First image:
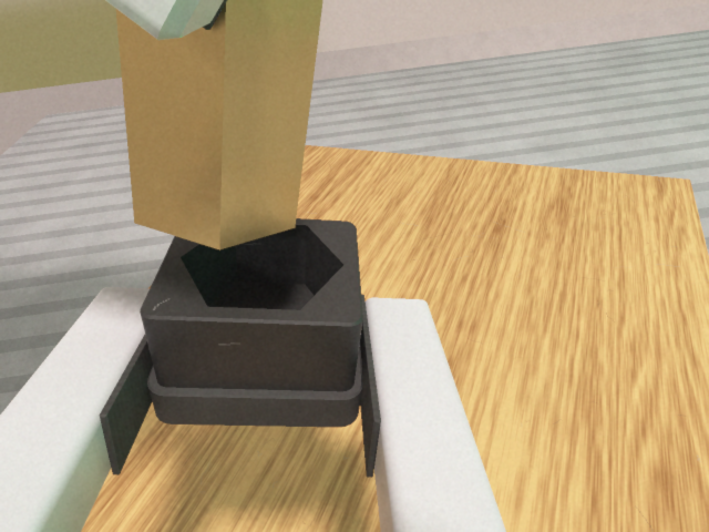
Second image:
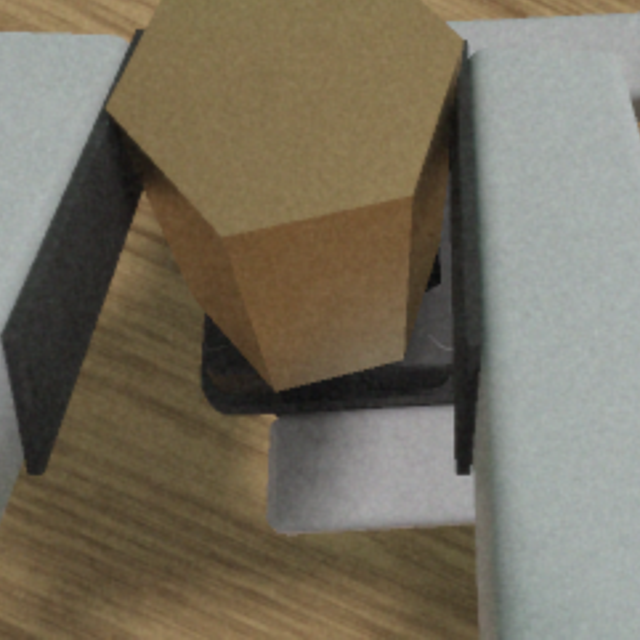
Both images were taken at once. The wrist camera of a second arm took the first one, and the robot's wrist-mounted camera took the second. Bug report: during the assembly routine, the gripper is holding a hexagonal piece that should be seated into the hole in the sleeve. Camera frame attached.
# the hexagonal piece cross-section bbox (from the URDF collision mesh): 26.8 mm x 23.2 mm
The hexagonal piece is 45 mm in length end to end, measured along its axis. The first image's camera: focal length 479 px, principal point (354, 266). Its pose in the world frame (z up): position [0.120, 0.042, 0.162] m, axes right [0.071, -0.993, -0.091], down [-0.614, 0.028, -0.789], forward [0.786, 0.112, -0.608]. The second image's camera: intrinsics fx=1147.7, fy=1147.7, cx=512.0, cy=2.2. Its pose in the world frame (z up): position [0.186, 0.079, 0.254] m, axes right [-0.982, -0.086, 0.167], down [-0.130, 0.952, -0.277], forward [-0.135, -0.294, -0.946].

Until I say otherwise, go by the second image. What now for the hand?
Swing the hexagonal piece's rear end 4° right and 5° toward the bottom of the picture, pivoting on its tip. Twist it 18° counterclockwise, as seen from its rear end. Move the hexagonal piece 0.2 cm right and 0.7 cm toward the top of the picture. Then guide it straight in.
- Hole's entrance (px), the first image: (263, 260)
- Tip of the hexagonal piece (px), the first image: (217, 204)
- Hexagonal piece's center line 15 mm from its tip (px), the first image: (219, 112)
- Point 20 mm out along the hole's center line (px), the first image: (259, 151)
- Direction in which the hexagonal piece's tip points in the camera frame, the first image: [-0.17, 0.82, 0.54]
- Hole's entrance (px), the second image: (338, 226)
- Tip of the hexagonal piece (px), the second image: (319, 269)
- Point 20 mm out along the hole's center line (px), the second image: (343, 174)
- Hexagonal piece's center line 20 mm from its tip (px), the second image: (309, 199)
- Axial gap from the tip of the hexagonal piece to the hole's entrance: 0.9 cm
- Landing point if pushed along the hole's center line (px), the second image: (318, 288)
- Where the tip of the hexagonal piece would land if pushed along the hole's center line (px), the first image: (222, 251)
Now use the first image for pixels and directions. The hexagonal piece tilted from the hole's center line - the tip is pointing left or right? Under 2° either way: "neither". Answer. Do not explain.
Left
